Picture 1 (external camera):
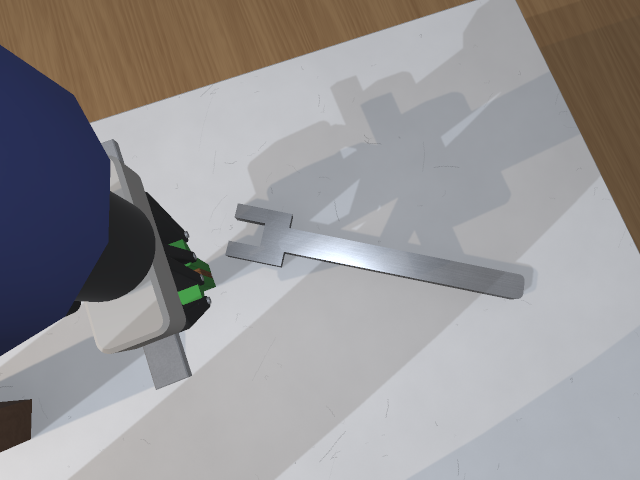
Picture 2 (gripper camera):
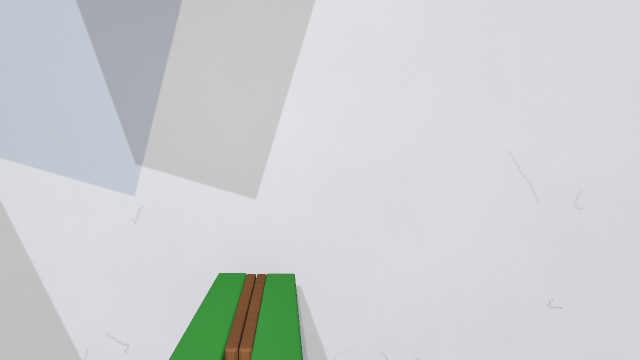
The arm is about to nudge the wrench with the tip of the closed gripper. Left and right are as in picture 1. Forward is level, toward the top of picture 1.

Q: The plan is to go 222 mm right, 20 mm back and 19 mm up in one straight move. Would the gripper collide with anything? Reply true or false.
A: false
